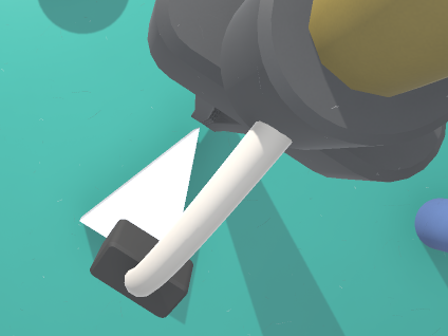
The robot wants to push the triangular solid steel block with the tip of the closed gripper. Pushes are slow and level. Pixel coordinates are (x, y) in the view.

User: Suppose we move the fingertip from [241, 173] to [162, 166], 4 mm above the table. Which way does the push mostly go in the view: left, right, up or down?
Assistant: left

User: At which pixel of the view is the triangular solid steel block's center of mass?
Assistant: [148, 206]

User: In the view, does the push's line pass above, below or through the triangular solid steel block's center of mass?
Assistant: Above it

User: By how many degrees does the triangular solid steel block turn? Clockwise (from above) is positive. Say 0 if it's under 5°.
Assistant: -31
